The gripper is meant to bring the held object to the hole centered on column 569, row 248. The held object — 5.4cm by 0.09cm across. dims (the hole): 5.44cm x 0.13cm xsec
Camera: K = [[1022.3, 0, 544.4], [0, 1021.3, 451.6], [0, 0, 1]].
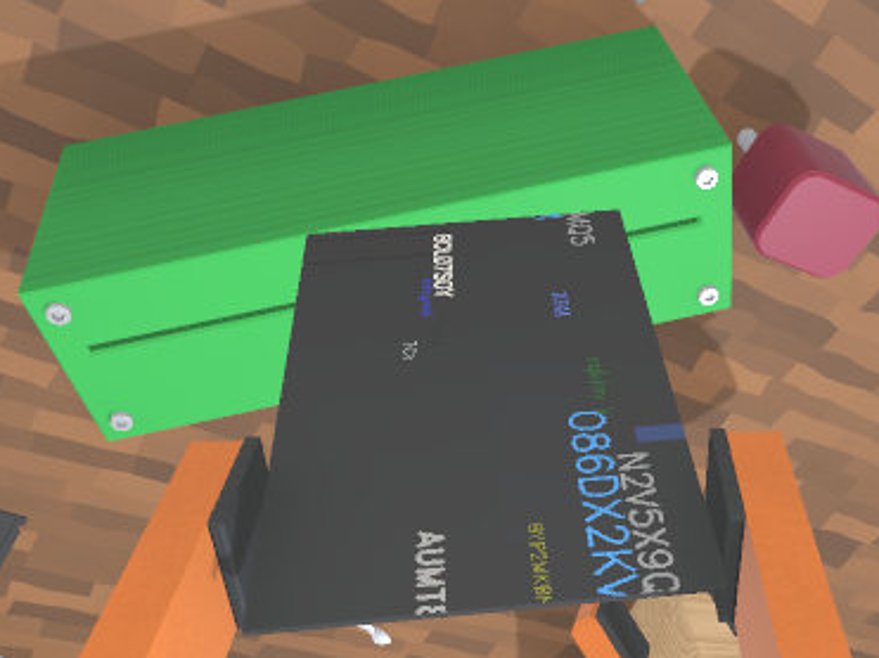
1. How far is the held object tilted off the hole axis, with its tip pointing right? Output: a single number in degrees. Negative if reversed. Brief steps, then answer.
Tip at (464, 223)
50 mm back along its center line: (475, 406)
If it were straight, that would be at (508, 414)
The difference has a component of 28.1 px left
At about 7.25 px/mm, that's 28.1 / 7.25 = 3.9 mm
Its back end leans asin(3.9 / 50) = 4° that way, so its tip points right
=> 4
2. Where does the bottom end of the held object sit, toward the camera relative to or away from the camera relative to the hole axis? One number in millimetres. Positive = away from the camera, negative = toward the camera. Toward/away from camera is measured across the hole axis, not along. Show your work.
Tip at (464, 223), hole at (569, 248)
Gap along the axis ≈ 19.8 mm
Pushed straight in, it lands at (451, 167)
Its miss has a component of 112.8 px toward the camera
Scale that way ≈ 4.46 px/mm
Offset = 112.8 / 4.46 = 25.3 mm
=> -25.3
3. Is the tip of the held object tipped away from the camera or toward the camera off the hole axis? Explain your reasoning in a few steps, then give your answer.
If it were straight, the held object would be seen about 32° from end-on
It's seen about 29° from end-on
Its back end leans 32 - 29 = 3° toward the camera, so its tip points away from the camera
=> away
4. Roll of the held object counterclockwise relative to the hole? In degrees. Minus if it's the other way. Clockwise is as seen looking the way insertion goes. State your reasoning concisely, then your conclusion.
Across its tip, its midline runs from (315, 235) to (611, 211)
Matched to the hole, that would run from (318, 247) to (610, 199)
So it's rolled about 5° clockwise
=> -5
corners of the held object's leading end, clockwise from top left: (315, 232), (611, 209), (611, 214), (316, 237)
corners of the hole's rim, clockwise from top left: (442, 272), (694, 219), (694, 224), (444, 278)
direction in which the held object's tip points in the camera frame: [-0.09, -0.67, 0.74]
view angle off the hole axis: 35 degrees
